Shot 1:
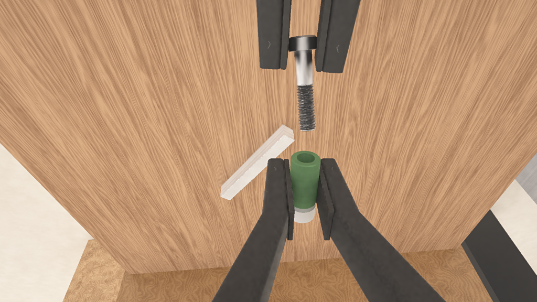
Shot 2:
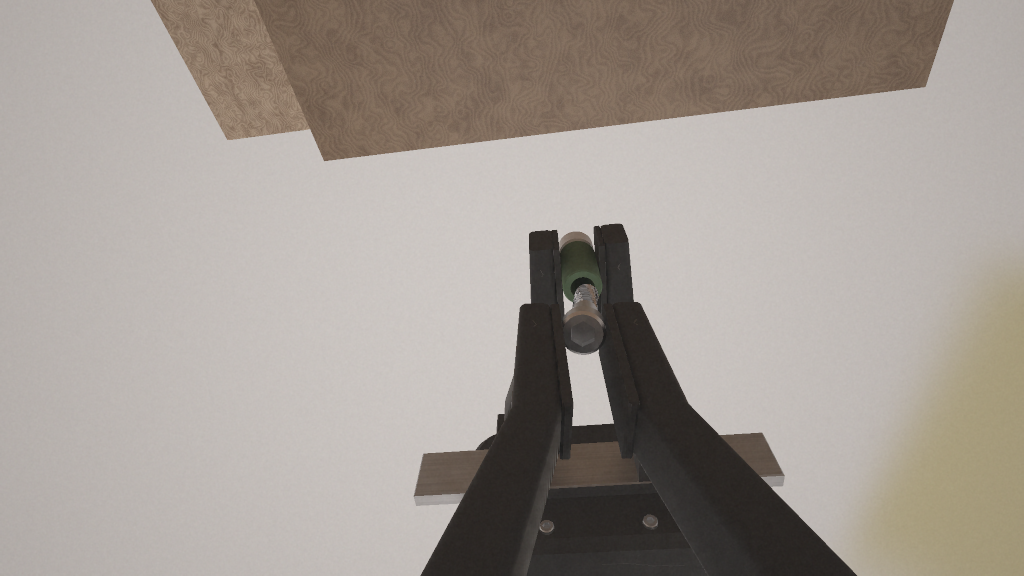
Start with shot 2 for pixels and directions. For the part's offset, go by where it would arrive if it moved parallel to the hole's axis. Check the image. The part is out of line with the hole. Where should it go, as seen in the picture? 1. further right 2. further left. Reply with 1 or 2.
2
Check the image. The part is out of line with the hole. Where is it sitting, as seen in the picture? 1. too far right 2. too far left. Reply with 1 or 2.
1
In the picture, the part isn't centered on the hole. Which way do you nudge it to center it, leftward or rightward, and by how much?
Leftward, 0.6 mm
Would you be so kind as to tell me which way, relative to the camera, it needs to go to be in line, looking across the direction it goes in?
Away from the camera
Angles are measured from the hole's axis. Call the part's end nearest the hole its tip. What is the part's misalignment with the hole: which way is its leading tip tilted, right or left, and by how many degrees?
Right, 4 degrees
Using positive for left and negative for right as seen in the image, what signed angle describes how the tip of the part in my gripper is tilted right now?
-4°
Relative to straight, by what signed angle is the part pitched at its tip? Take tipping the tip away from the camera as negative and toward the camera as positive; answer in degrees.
-15°
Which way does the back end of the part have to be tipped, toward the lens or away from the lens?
Away from the lens
